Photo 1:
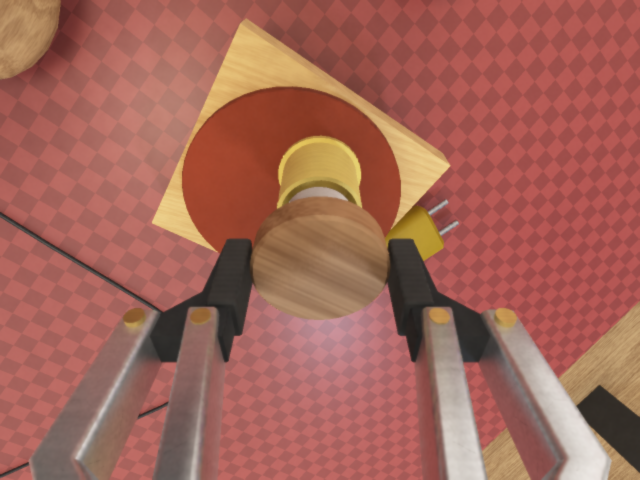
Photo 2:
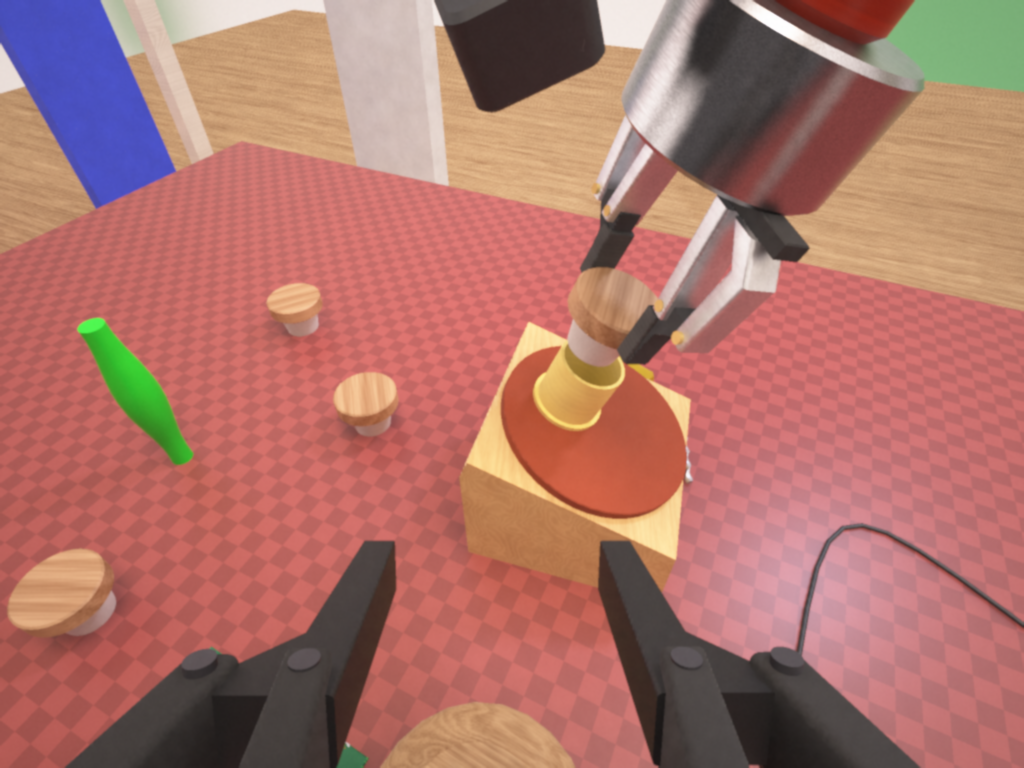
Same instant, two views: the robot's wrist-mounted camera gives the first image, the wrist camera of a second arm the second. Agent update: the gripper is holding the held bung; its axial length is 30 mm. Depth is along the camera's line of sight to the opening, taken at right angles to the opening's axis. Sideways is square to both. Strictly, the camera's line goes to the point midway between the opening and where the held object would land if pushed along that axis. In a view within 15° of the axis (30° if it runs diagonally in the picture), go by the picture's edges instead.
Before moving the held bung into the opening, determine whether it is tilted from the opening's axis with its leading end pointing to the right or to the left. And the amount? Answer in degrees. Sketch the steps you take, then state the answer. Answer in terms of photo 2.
Leading end at (591,346)
30 mm back along its center line: (622,298)
If it were straight, that would be at (622,299)
The difference has a component of 1.1 px to the left
At about 2.41 px/mm, that's 1.1 / 2.41 = 0.5 mm
Its back end leans asin(0.5 / 30) = 1° that way, so its leading end points to the right
=> Right, 1 degree

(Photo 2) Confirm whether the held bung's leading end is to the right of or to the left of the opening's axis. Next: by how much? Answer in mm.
Left, 4.5 mm

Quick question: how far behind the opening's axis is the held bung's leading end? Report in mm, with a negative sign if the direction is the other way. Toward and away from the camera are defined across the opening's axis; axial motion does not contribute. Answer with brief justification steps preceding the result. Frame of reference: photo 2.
Photo 2: leading end at (591,346), opening at (593,361)
Photo 1: leading end at (318,216), opening at (319,214)
Let g be the gap along the axis, d the offset away from photo 2's camera, and s the offset to the right in photo 2
s ≈ -4.5 mm
In photo 2 it looks 5.3 mm out along the axis: 0.76 g + 0.65 d + 0.01 s = 5.3
In photo 1 it looks -0.2 mm across the axis (right is positive): 0.72 d - 0.7 s = -0.2
Solving: g = 11.0 mm, d = -4.7 mm
=> -4.7

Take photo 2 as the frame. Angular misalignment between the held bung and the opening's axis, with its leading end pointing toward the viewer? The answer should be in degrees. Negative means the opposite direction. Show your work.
If it were straight, the held bung would be seen about 51° from end-on
It's seen about 51° from end-on
Its back end leans 51 - 51 = 0°
=> 0

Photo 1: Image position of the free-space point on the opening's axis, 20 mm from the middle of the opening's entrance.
(319,247)

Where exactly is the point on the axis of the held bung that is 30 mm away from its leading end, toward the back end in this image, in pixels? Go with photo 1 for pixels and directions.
(320,275)

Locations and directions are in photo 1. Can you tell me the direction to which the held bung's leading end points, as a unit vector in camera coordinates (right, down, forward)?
[-0.02, -0.61, 0.79]

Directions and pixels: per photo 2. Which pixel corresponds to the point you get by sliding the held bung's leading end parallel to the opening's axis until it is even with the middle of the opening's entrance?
(581,361)

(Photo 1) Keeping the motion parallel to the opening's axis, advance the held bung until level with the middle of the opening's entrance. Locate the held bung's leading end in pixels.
(318,200)

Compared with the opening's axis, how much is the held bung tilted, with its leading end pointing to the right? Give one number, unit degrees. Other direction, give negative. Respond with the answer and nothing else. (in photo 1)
-1

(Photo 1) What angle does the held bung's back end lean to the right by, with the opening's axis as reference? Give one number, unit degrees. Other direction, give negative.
1
